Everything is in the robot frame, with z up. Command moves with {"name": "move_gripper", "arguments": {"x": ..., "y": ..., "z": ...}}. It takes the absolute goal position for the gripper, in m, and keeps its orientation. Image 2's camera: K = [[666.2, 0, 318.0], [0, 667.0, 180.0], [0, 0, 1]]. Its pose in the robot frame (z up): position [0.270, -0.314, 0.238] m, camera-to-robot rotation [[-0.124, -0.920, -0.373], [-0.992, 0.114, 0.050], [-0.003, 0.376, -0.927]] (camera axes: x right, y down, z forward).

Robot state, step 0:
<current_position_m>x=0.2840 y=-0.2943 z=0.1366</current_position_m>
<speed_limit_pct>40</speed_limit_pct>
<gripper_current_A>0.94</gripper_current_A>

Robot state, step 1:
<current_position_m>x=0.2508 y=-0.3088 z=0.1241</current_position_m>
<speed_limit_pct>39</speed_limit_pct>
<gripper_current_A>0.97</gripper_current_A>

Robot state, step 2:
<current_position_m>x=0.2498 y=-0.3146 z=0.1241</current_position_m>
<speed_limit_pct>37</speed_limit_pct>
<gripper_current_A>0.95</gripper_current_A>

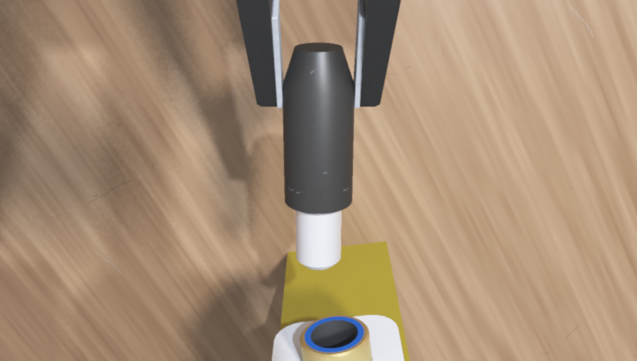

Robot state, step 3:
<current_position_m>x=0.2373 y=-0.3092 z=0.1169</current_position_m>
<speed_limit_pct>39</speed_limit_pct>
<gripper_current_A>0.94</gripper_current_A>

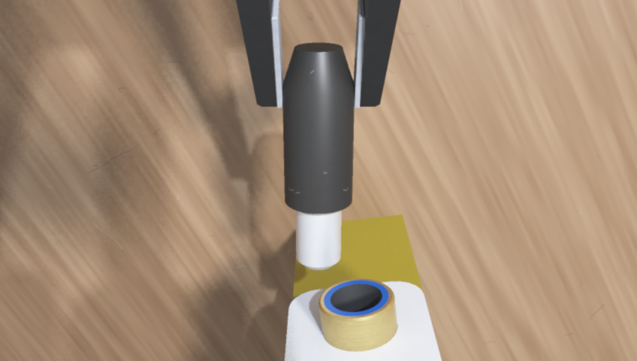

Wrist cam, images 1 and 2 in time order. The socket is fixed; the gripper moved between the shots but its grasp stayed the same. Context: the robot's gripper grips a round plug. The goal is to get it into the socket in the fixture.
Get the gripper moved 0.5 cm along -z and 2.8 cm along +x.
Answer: {"name": "move_gripper", "arguments": {"x": 0.2653, "y": -0.3092, "z": 0.1119}}
